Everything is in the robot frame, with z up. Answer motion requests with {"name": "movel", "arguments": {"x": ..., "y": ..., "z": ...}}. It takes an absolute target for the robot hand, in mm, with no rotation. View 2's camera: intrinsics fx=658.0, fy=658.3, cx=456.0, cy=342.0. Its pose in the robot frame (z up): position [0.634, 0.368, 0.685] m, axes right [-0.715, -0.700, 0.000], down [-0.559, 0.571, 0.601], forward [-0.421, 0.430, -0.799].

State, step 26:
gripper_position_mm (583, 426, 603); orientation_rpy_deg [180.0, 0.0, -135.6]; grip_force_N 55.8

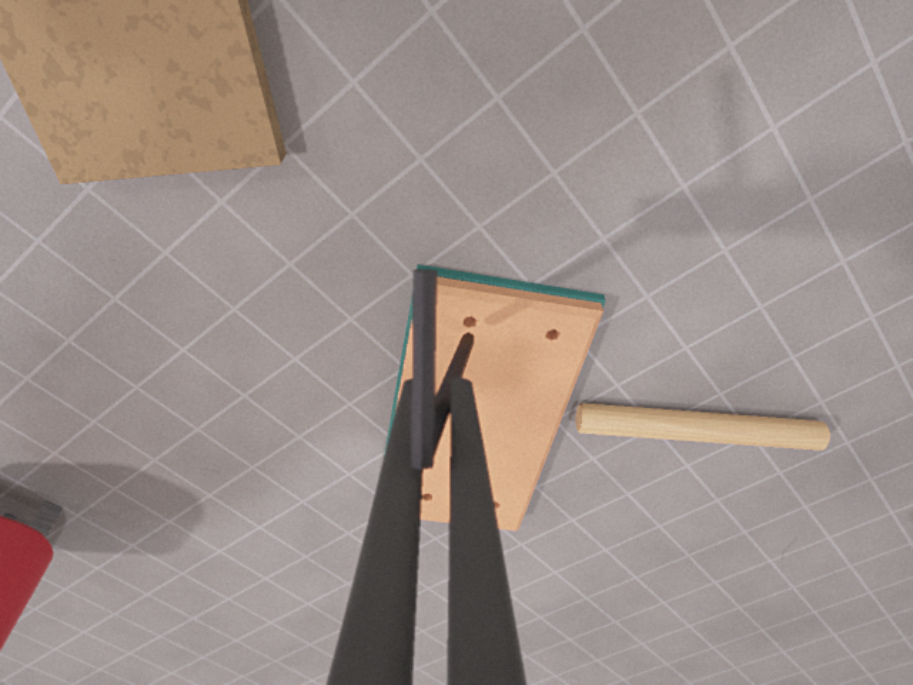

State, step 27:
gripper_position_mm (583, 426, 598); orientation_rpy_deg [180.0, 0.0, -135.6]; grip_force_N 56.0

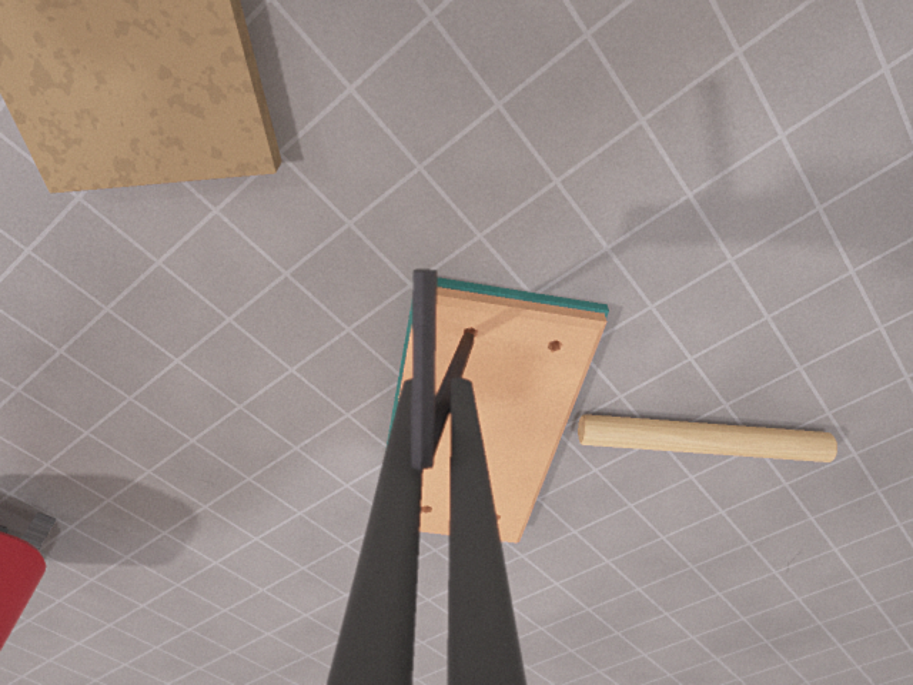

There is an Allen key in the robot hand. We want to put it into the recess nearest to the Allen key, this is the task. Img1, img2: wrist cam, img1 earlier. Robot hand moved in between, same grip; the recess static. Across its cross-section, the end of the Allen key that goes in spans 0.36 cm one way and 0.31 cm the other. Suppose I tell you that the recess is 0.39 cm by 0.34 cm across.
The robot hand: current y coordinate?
426 mm

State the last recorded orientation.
[180.0, 0.0, -135.6]
